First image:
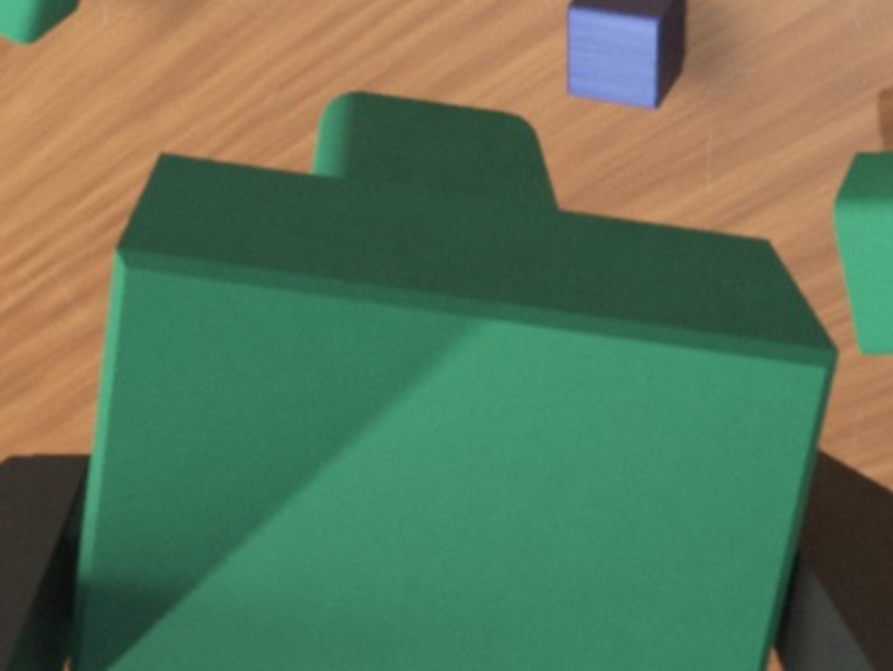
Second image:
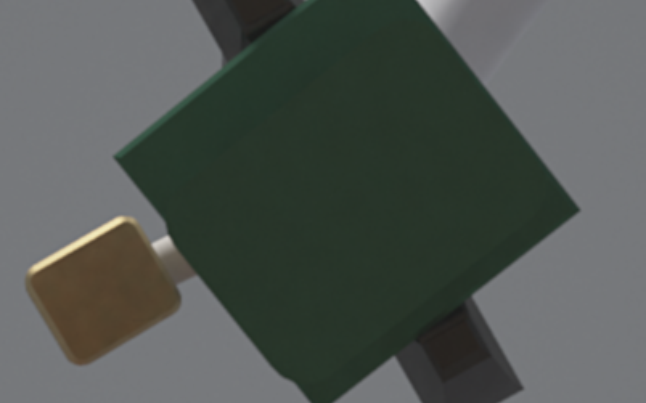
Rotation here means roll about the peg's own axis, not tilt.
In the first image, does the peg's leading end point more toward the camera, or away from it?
away
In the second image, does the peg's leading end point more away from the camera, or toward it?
toward
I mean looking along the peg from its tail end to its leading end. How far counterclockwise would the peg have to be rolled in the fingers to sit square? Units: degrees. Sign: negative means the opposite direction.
+9
